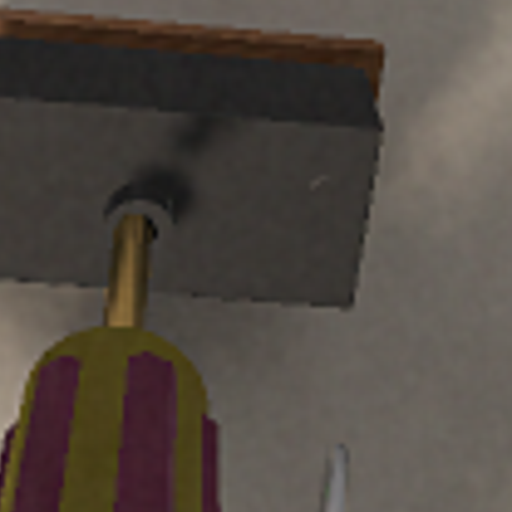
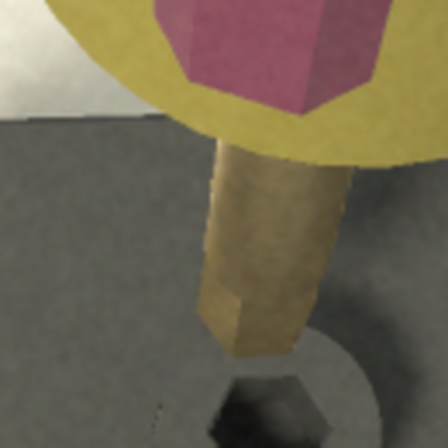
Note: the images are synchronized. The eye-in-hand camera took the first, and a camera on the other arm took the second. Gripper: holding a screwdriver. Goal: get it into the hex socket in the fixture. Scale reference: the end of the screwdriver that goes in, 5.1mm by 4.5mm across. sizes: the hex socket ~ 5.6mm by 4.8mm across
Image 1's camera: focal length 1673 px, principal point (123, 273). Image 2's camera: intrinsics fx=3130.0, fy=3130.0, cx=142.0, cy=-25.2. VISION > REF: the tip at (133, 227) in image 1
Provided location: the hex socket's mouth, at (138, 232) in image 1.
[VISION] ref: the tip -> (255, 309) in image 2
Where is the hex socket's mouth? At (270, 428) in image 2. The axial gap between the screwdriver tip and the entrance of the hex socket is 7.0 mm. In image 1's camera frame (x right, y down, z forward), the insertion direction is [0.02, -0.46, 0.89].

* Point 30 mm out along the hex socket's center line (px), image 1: (137, 335)
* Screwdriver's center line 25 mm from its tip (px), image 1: (125, 304)
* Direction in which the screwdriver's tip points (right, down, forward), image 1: [0.04, -0.41, 0.91]
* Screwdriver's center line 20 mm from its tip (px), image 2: (283, 168)
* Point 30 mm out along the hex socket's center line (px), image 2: (346, 280)
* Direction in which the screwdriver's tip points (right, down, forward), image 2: [-0.02, 0.36, 0.93]
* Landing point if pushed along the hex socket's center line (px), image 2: (242, 342)
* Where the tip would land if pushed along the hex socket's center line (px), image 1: (134, 206)
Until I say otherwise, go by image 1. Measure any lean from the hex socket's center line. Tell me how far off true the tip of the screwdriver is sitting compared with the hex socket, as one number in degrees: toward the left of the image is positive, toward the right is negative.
-1.7°
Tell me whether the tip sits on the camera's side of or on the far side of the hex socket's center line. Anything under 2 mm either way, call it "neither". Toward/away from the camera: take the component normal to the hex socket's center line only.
Camera's side
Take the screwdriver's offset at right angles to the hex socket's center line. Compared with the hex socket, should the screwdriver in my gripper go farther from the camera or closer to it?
It should go farther from the camera.
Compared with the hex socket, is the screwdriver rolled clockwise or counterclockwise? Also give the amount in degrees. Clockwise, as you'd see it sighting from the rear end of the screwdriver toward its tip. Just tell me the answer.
1.7 degrees counterclockwise
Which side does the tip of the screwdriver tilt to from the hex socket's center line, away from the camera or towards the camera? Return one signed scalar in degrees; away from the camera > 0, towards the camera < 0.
+3.0
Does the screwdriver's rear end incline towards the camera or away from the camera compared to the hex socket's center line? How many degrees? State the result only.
3.0 degrees towards
